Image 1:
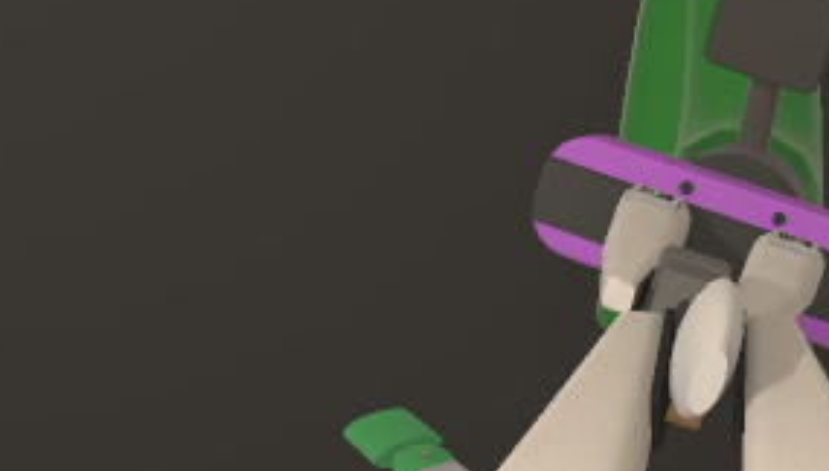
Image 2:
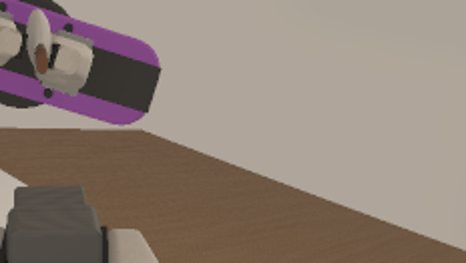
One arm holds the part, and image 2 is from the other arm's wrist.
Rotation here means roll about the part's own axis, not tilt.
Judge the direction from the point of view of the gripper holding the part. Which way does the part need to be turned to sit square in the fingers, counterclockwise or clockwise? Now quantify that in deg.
counterclockwise, 20.1°
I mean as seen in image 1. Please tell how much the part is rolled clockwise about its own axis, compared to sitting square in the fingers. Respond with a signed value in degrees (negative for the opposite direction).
20.1
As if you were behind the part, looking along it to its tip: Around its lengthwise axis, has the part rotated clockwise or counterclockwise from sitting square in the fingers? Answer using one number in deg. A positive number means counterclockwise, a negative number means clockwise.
-20.1
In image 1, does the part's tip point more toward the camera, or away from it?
away
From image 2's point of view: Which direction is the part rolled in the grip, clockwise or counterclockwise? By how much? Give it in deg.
counterclockwise, 20.1°
